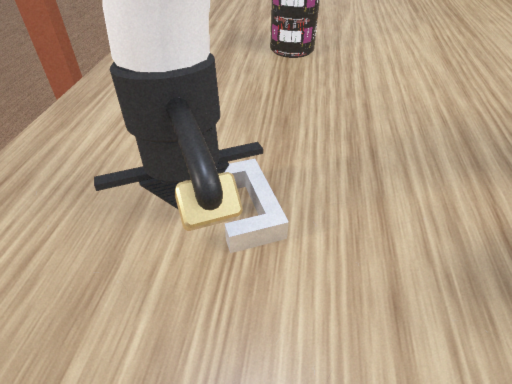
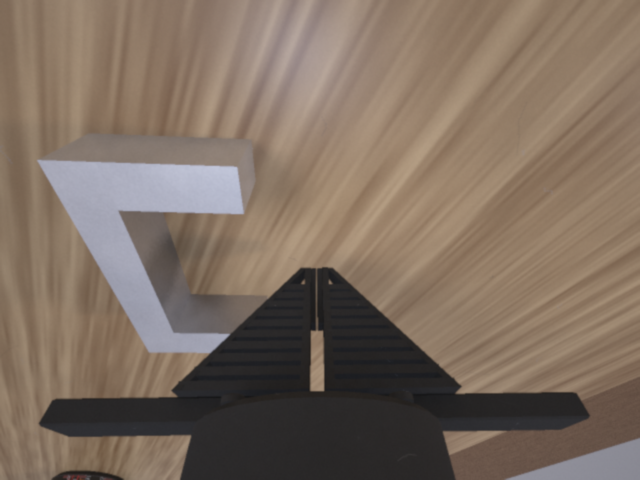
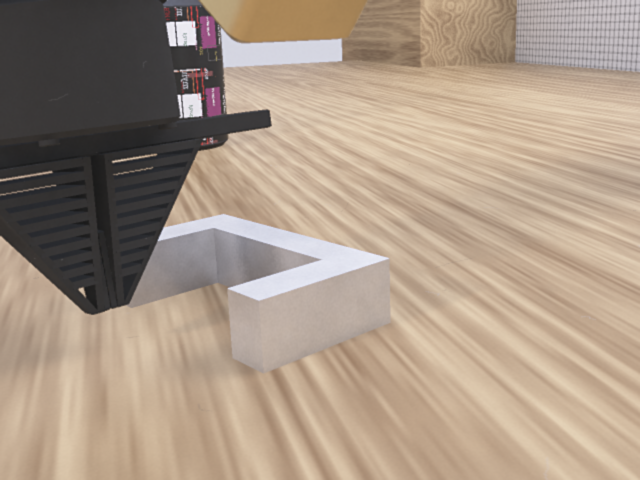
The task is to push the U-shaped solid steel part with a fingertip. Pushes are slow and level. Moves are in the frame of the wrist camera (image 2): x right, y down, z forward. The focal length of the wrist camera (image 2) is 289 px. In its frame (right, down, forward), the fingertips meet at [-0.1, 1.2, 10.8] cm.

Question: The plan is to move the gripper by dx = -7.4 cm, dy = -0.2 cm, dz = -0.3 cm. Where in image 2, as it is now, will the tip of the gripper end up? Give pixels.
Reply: [113, 267]

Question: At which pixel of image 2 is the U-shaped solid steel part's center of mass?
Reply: [174, 262]

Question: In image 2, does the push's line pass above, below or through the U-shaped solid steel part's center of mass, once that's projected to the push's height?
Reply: Through it

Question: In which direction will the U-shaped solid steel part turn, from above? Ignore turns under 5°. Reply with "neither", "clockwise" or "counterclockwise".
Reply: neither

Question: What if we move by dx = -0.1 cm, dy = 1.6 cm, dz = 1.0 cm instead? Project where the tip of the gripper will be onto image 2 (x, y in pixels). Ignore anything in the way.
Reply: [315, 306]

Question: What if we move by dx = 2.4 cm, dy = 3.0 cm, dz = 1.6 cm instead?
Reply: [373, 337]
